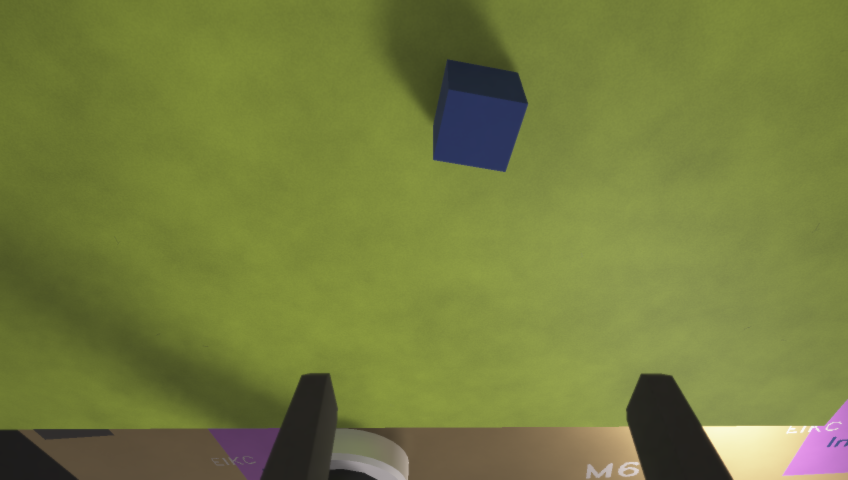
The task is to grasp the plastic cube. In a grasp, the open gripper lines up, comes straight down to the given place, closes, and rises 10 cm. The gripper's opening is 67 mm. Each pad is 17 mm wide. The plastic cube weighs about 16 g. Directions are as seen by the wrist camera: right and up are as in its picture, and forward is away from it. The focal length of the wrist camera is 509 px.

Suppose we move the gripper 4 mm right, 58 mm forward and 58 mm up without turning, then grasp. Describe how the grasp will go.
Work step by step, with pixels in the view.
Open fingertips: (374, 170) and (572, 169)
Their height above the table: 33 mm
Way in: clear.
Between the pads: nothing. They close 6 mm short of it.
Answer: The fingers miss it, and close on air.
